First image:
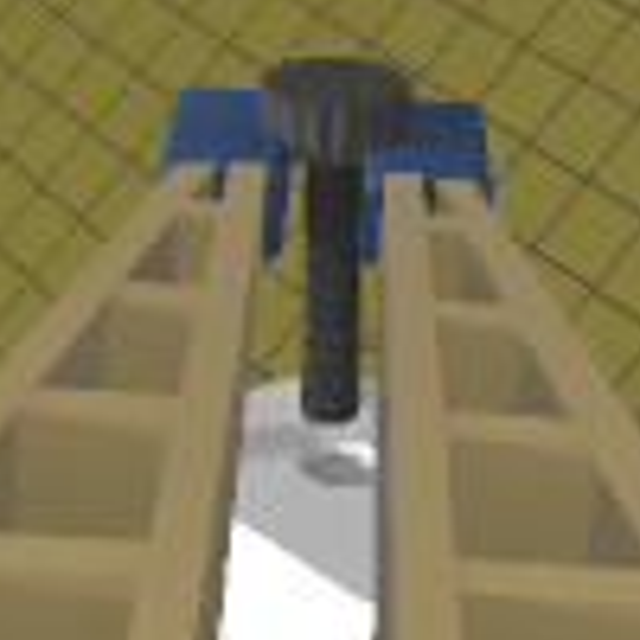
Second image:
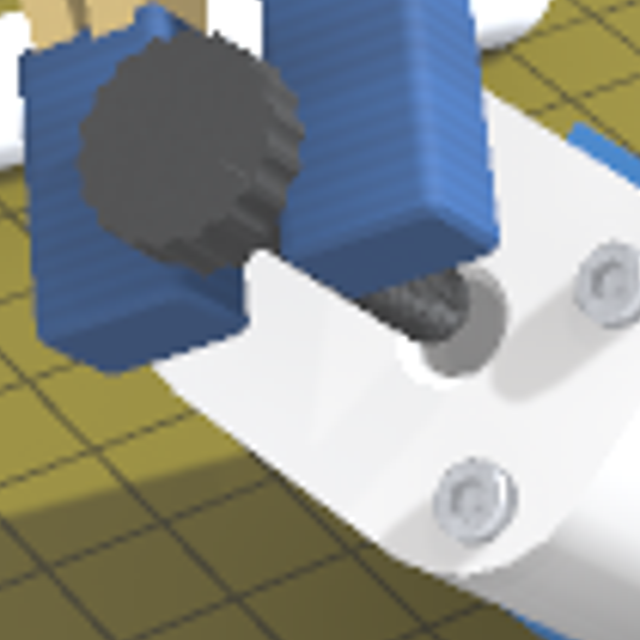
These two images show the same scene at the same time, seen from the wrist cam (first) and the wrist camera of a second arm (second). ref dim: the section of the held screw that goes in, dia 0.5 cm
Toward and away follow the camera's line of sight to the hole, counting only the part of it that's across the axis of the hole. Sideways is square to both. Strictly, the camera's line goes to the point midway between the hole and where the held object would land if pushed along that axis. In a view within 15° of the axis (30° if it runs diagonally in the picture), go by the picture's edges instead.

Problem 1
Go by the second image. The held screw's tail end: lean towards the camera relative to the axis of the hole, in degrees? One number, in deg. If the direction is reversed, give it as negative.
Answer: 1.8
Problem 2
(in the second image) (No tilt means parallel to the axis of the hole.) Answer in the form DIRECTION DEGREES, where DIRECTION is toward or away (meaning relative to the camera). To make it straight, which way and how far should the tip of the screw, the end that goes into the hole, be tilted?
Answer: toward 1.8
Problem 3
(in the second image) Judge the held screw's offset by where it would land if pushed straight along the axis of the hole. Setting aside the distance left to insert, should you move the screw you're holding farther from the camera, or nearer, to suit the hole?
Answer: Farther
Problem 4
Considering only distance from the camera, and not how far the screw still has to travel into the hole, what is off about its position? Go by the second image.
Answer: It is too close to the camera
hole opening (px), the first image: [342, 463]
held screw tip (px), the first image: [330, 413]
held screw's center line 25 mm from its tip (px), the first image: [335, 136]
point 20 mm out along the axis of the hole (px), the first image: [357, 249]
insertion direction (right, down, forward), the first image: [-0.07, 0.92, 0.39]
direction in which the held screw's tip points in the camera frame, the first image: [-0.03, 0.92, 0.39]
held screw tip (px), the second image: [435, 306]
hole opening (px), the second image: [451, 323]
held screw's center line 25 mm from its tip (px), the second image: [217, 166]
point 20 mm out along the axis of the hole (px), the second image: [273, 221]
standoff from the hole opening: 4.4 mm
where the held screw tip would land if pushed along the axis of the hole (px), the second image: [472, 327]
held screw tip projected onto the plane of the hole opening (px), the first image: [327, 458]
